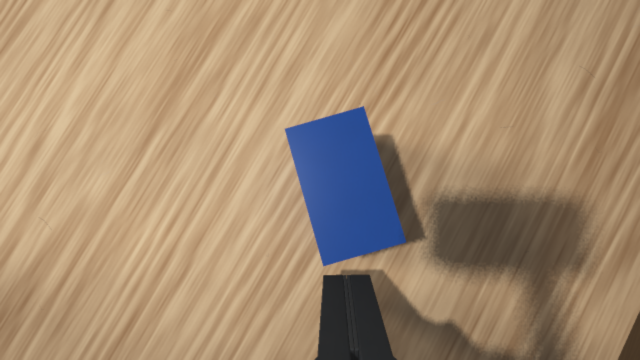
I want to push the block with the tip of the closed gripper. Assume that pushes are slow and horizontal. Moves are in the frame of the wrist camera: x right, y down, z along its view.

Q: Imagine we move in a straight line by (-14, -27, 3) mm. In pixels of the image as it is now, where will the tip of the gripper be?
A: (318, 234)

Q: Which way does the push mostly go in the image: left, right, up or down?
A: up

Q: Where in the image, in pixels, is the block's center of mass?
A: (340, 188)

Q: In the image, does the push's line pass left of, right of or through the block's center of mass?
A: Left of it

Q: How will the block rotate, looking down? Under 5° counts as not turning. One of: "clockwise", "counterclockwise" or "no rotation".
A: clockwise

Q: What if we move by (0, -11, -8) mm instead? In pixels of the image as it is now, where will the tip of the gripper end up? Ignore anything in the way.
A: (347, 272)
